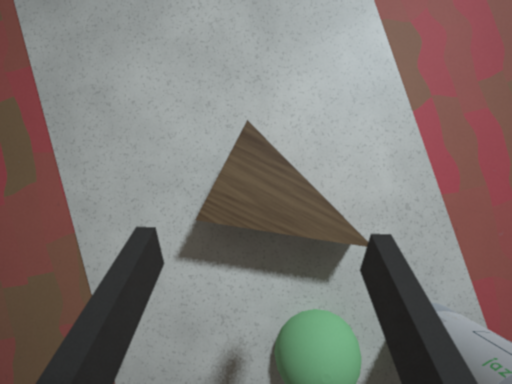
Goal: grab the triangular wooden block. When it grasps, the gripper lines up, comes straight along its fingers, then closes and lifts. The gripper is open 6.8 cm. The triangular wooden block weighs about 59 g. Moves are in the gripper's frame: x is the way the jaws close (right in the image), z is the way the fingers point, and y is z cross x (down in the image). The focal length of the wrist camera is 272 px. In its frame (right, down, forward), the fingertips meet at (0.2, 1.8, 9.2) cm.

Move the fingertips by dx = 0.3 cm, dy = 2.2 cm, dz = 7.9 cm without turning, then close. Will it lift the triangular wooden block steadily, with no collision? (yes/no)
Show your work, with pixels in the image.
Open fingertips: (214, 182) and (322, 184)
Their height above the table: 1.2 cm
Way in: a finger hits the triangular wooden block at (339, 223).
Answer: no

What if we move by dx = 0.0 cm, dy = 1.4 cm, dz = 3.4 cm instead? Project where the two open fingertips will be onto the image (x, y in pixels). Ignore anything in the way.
(190, 215) and (335, 219)

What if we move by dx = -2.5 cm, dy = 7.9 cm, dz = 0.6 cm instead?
(143, 348) and (275, 353)
